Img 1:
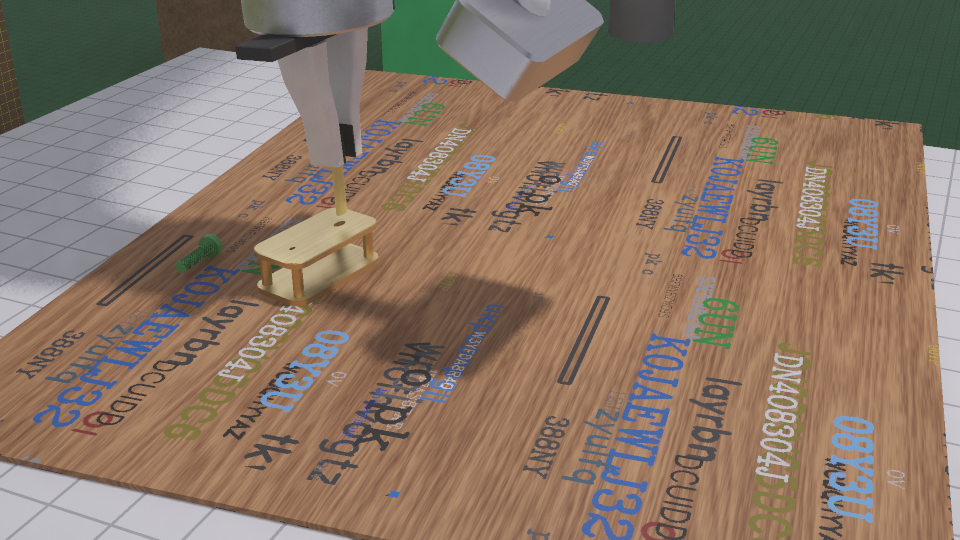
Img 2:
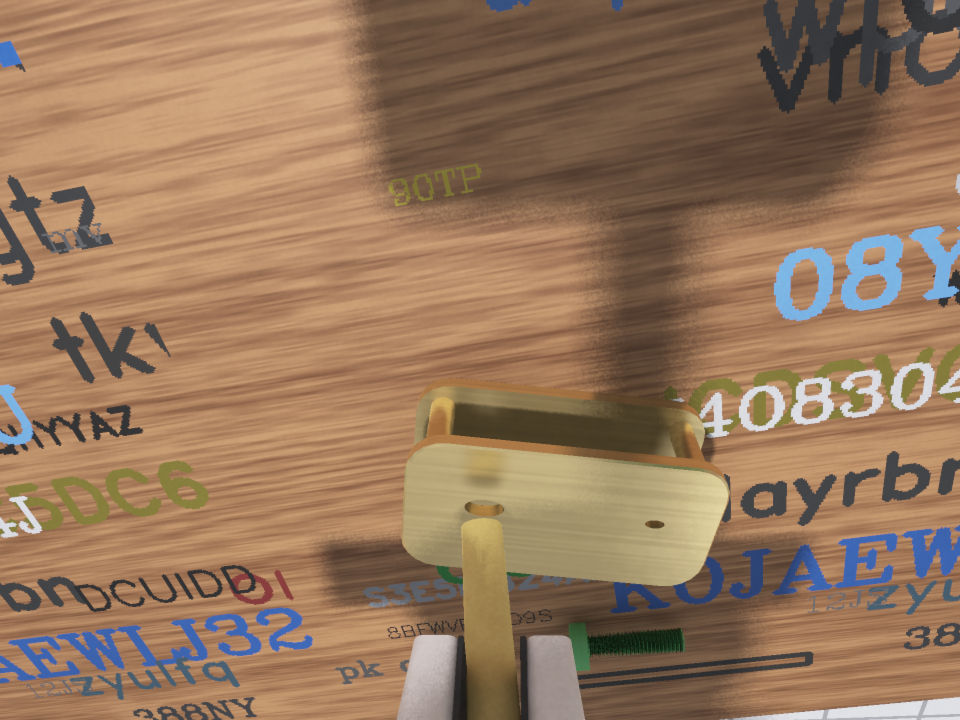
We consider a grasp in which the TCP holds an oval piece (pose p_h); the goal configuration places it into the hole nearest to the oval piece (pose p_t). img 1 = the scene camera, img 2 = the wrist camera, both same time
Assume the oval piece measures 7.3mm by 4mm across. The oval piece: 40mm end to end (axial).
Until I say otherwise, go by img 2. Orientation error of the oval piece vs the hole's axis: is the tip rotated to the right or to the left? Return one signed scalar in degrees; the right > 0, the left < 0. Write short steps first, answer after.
Tip at (481, 526)
30 mm back along its center line: (491, 675)
If it were straight, that would be at (475, 677)
The difference has a component of 15.8 px to the right
At about 6.97 px/mm, that's 15.8 / 6.97 = 2.3 mm
Its rear end leans asin(2.3 / 30) = 4° that way, so its tip points to the left
Answer: -4
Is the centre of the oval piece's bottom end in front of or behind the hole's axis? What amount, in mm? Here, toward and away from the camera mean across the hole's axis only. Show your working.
Img 2: tip at (481, 526), hole at (484, 508)
Img 1: tip at (341, 212), hole at (339, 223)
Let g be the gap along the axis, d the offset away from img 2's camera, and s the offset to the right in img 2
s ≈ -0.3 mm
In img 2 it looks 3.2 mm out along the axis: 0.69 g + 0.73 d = 3.2
In img 1 it looks 1.4 mm across the axis (right is positive): -0.78 d - 0.63 s = 1.4
Solving: g = 6.3 mm, d = -1.6 mm
Answer: 1.6 mm in front
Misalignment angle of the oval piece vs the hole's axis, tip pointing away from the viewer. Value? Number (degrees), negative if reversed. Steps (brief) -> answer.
Tip at (481, 526)
30 mm back along its center line: (491, 675)
If it were straight, that would be at (475, 677)
The difference has a component of 2.3 px toward the viewer
At about 4.31 px/mm, that's 2.3 / 4.31 = 0.5 mm
Its rear end leans asin(0.5 / 30) = 1° that way, so its tip points away from the viewer
Answer: 1
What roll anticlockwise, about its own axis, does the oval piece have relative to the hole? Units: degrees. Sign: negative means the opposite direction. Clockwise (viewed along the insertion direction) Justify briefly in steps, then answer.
Across its tip, its midline runs from (461, 527) to (501, 525)
Matched to the hole, that would run from (461, 525) to (501, 527)
So it's rolled about 8° anticlockwise
Answer: 8
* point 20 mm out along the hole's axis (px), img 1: (337, 185)
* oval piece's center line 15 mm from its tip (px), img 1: (338, 184)
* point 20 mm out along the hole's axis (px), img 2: (480, 593)
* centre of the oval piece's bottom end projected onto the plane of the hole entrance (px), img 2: (482, 502)
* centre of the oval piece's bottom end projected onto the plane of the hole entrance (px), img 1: (342, 224)
